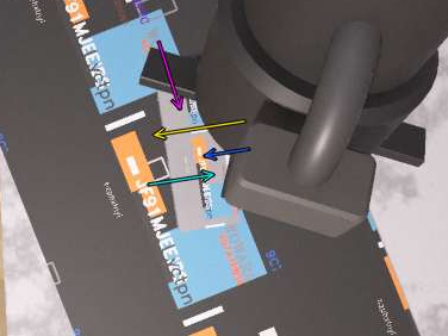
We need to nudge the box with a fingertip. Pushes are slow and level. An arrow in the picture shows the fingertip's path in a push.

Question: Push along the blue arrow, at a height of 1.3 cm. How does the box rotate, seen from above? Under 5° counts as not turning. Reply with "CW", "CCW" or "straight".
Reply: straight
